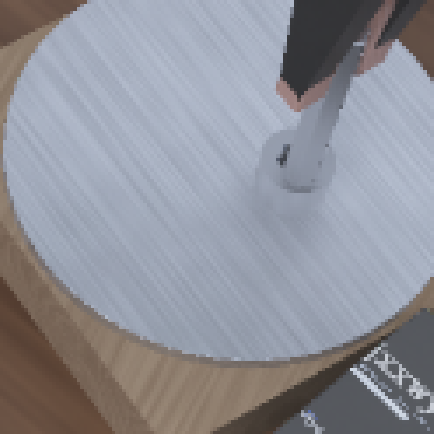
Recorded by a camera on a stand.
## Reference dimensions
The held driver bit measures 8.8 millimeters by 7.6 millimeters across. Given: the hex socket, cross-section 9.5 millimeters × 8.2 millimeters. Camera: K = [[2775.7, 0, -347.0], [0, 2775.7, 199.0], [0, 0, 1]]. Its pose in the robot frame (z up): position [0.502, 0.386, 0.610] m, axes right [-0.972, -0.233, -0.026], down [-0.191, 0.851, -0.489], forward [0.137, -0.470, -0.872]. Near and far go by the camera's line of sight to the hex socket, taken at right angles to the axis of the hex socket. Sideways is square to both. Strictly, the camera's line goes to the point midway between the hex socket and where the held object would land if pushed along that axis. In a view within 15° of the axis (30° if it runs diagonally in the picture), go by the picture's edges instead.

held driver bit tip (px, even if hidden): [300, 173]
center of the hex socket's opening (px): [298, 159]
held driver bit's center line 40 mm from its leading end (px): [331, 84]
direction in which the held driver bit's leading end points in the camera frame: [0.03, 0.49, 0.87]
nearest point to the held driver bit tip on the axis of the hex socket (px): [298, 159]

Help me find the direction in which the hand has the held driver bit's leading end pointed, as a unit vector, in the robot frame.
[0.00, 0.00, -1.00]

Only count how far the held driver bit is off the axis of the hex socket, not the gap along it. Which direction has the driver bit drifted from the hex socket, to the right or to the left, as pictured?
It has drifted to the right.

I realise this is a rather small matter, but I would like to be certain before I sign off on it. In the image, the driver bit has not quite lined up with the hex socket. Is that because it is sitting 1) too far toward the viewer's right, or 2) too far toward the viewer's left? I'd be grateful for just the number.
1

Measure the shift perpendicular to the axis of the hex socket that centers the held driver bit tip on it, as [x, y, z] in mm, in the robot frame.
[0.8, -3.7, 0.0]

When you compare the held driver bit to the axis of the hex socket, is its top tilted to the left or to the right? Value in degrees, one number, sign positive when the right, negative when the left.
0

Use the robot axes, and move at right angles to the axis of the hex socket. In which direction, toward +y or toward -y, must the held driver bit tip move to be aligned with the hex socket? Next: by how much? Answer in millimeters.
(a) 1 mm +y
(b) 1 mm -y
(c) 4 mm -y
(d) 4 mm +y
c

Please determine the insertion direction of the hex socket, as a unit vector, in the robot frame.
[0.00, 0.00, -1.00]

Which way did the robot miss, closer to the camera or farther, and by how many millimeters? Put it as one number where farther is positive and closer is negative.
-4 mm

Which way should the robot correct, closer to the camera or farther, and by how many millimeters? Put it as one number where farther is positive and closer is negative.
+4 mm
